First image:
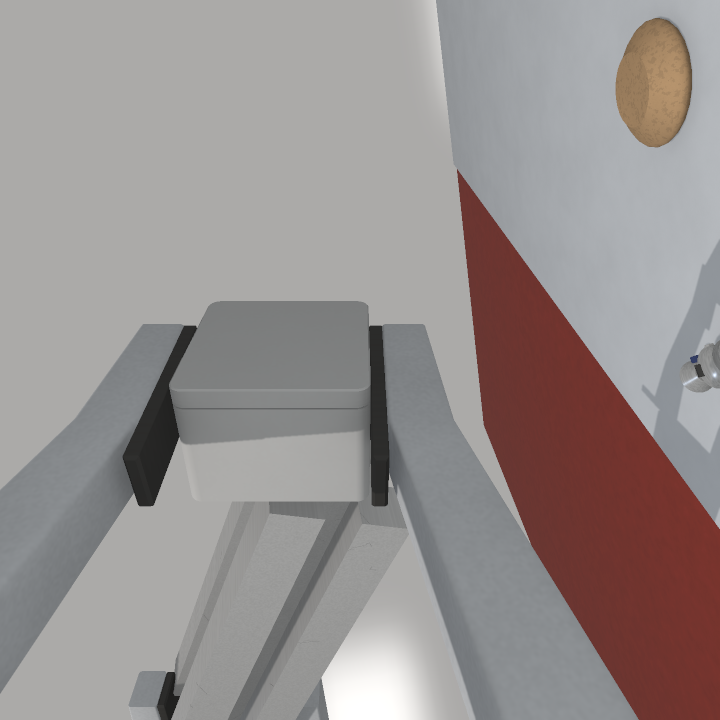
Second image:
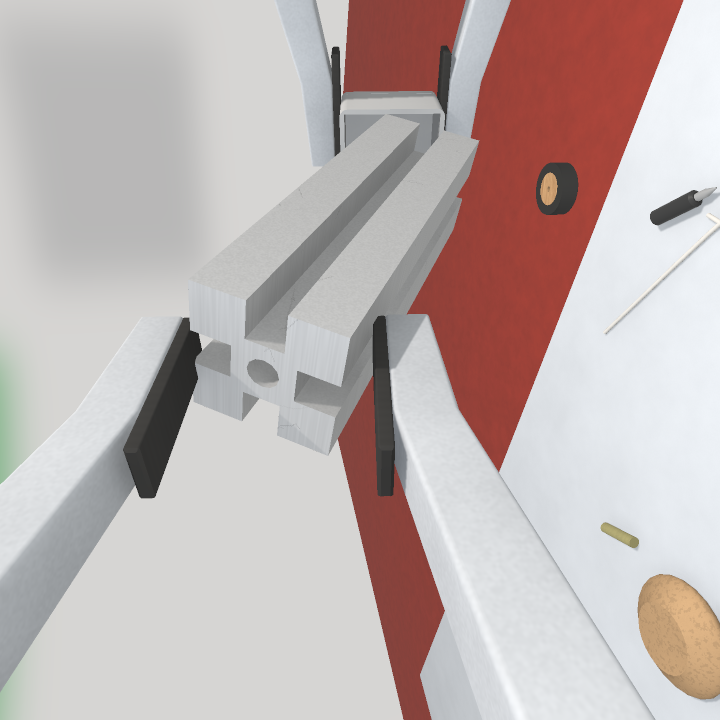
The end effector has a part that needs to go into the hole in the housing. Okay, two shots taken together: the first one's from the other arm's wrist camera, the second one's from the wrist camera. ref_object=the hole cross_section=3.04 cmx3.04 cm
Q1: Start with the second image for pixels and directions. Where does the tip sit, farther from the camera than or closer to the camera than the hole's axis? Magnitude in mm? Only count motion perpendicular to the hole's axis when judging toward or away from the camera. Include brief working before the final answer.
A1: The second image: tip at [421, 173], hole at [391, 162]
The first image: tip at [334, 466], hole at [288, 443]
Let g be the gap along the axis, d the offset away from the second image's camera, and s the offset to the right in the second image
s ≈ 8.7 mm
In the second image it looks 5.0 mm out along the axis: 0.31 g + 0.95 d - 0.07 s = 5.0
In the first image it looks 6.0 mm out along the axis: 0.77 g - 0.59 d + 0.24 s = 6.0
Solving: g = 7.7 mm, d = 3.4 mm
Answer: Farther, 3.4 mm

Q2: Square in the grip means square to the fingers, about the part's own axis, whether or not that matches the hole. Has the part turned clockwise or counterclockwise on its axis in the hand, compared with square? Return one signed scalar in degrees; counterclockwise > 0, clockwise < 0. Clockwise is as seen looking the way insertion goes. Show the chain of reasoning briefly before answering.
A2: Across its tip, its midline runs from [377, 160] to [465, 187]
Square in the fingers, that would run from [376, 168] to [467, 179]
So it's rolled about 10° clockwise
Answer: -10

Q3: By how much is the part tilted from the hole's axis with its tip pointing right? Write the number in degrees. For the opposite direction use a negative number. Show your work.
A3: Tip at [421, 173]
50 mm back along its center line: [369, 239]
If it were straight, that would be at [438, 241]
The difference has a component of 67.8 px left
At about 3.95 px/mm, that's 67.8 / 3.95 = 17.2 mm
Its back end leans asin(17.2 / 50) = 20° that way, so its tip points right
Answer: 20

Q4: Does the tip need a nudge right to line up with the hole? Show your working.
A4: Tip at [421, 173], hole at [391, 162]
Gap along the axis ≈ 7.5 mm
Pushed straight in, it lands at [419, 166]
Its miss has a component of 26.7 px right
Scale that way ≈ 3.05 px/mm
Offset = 26.7 / 3.05 = 8.8 mm
Answer: No

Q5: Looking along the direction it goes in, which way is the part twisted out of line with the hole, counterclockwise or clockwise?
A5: It's twisted 10° clockwise out of line.
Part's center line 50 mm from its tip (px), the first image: [271, 600]
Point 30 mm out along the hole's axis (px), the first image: [296, 542]
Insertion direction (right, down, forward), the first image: [0.00, -0.85, -0.52]
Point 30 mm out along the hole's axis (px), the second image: [396, 196]
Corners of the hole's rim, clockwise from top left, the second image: [344, 114], [440, 113], [434, 206], [346, 207]
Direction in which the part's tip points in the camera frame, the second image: [0.35, -0.58, 0.74]
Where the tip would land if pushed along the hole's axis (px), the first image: [333, 439]

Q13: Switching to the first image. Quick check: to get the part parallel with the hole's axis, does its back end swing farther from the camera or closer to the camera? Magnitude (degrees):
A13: Closer, 3°

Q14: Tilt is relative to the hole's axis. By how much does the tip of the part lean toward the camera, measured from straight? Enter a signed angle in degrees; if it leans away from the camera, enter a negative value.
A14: 3°

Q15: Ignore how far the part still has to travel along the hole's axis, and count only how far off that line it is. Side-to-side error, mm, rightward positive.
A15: 9.4 mm
